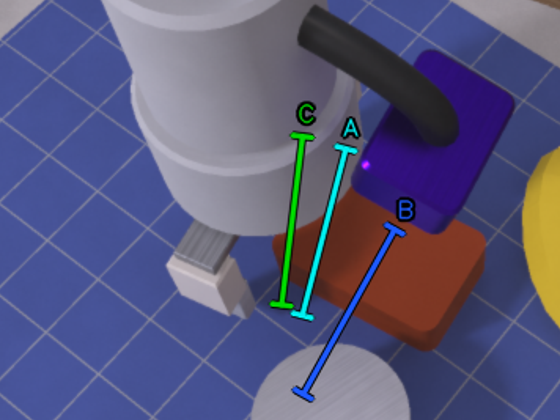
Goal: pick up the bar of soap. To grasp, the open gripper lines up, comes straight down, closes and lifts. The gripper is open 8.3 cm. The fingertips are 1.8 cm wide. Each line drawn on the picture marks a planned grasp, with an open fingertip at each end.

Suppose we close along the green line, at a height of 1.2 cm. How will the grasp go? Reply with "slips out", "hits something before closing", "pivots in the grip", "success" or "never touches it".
slips out
